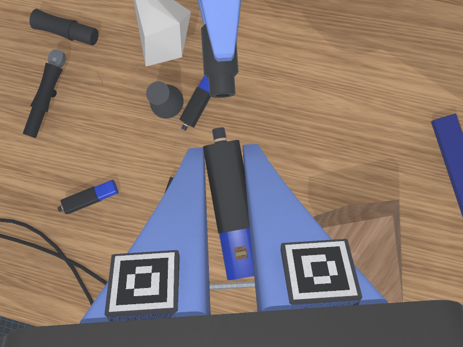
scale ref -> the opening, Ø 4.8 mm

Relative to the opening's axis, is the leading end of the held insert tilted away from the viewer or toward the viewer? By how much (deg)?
away, 3.4°
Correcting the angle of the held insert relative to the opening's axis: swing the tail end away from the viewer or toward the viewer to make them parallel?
away
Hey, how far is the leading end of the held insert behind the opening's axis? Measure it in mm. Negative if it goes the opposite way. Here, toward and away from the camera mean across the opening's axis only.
0
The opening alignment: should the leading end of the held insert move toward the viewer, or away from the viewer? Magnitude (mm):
0 mm
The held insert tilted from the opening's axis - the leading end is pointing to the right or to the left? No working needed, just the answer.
left
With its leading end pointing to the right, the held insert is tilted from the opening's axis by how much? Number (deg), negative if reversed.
-6.5
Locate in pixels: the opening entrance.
(222, 95)
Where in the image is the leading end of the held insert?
(218, 128)
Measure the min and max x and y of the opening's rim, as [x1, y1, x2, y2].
[215, 93, 229, 96]
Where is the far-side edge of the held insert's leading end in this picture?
(218, 130)
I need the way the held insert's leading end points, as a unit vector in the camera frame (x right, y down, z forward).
[-0.18, -0.98, 0.08]
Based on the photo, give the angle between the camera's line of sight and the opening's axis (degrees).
78.7°
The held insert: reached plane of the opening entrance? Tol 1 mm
no
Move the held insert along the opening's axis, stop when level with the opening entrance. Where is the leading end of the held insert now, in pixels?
(216, 95)
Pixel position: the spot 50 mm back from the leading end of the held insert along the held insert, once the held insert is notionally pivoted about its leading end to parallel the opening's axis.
(227, 276)
